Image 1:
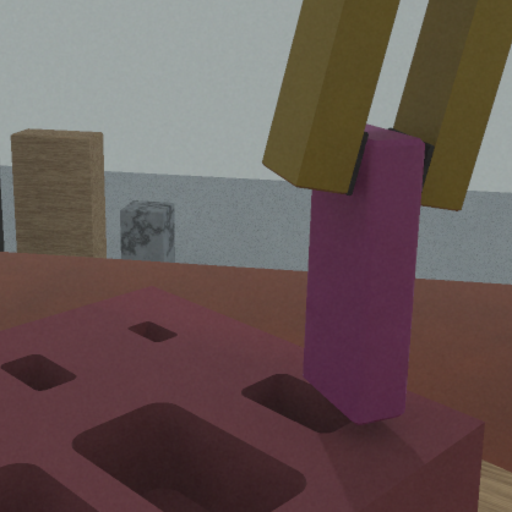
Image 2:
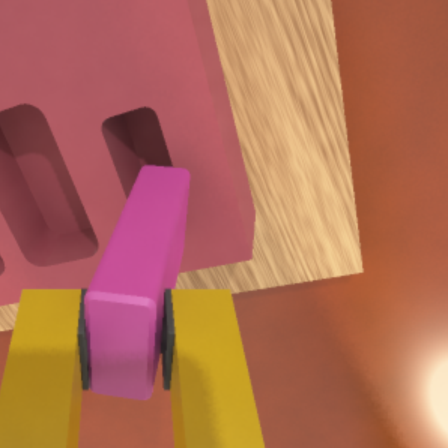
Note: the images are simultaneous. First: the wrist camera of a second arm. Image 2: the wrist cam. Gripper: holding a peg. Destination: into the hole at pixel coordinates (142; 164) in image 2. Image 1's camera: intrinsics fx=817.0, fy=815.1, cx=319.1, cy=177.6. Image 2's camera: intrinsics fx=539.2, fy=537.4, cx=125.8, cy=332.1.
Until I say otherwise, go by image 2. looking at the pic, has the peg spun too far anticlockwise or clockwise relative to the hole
clockwise
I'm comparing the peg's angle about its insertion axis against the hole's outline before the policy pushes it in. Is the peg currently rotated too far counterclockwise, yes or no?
No.
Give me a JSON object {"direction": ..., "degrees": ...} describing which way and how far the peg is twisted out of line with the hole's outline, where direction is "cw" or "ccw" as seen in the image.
{"direction": "cw", "degrees": 21}
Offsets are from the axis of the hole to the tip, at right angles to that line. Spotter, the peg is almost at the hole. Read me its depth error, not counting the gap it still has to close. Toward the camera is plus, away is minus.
-9 mm
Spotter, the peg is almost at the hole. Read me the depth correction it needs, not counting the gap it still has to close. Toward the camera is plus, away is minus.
+9 mm
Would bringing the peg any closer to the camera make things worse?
No
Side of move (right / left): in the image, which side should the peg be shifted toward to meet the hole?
Left
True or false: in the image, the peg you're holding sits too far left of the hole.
False
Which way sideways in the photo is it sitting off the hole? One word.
right
